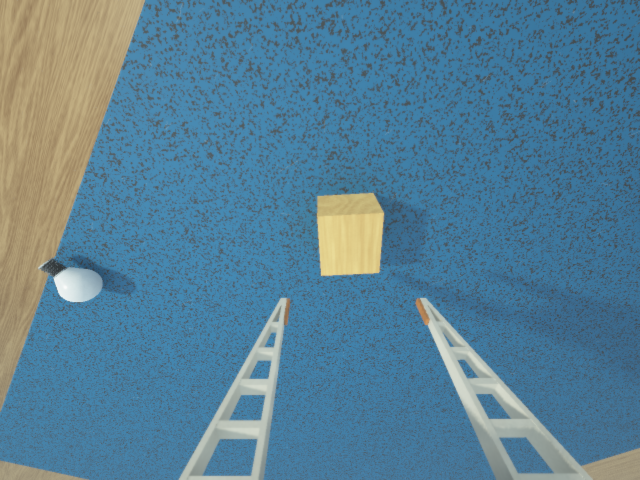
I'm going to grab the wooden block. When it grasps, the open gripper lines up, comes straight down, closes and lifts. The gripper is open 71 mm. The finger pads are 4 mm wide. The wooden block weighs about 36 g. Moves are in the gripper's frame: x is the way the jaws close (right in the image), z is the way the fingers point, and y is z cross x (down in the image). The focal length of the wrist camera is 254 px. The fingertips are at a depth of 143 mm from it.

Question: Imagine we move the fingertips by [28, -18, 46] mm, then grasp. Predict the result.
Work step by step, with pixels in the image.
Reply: Open fingertips: [336, 233] and [440, 233]
Their height above the table: 20 mm
Way in: a finger hits the wooden block at [336, 241].
Answer: A finger hits the wooden block on the way in.

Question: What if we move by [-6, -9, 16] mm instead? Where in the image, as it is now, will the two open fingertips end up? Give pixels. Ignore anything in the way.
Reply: [281, 270] and [399, 270]

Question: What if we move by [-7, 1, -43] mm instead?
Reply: [262, 376] and [432, 376]

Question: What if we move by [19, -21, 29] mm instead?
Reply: [322, 242] and [437, 242]

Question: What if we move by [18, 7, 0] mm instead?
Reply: [321, 308] and [444, 308]

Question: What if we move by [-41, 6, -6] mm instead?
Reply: [215, 316] and [344, 316]

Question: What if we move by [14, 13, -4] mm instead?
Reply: [315, 322] and [438, 321]

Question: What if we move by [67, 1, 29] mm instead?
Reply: [394, 270] and [501, 270]

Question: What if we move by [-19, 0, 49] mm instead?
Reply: [270, 252] and [367, 252]
